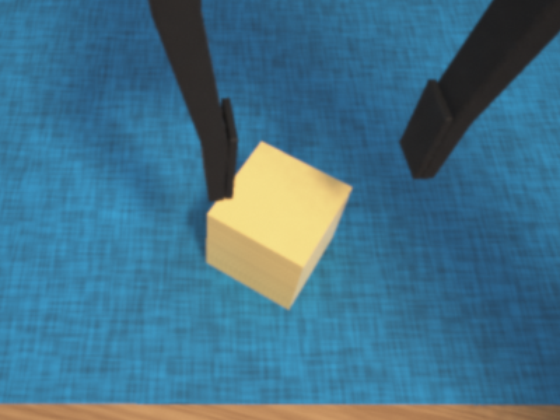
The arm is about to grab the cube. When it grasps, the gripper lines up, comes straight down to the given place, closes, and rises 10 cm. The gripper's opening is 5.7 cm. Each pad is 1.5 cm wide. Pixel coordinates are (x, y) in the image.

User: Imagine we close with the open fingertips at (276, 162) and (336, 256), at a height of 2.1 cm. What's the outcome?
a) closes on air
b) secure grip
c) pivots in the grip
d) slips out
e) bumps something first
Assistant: d
